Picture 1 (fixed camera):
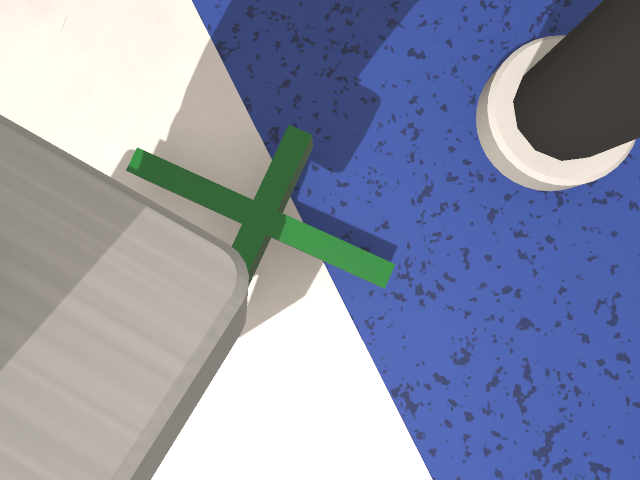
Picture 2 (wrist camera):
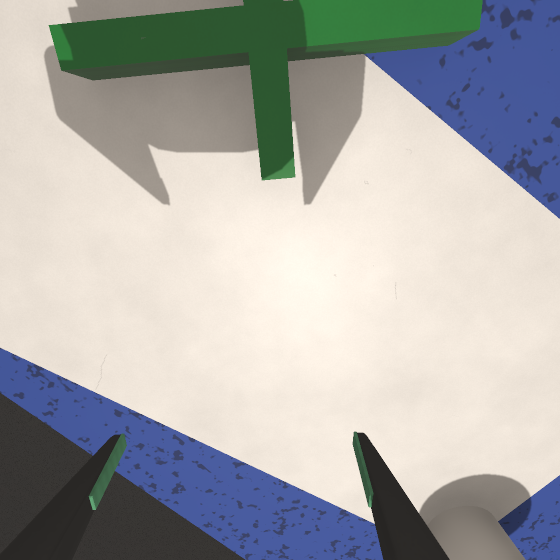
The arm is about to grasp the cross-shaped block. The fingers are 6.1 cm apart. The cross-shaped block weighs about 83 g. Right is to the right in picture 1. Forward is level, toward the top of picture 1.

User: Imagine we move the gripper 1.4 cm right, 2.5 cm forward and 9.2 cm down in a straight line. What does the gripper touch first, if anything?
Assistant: Nothing
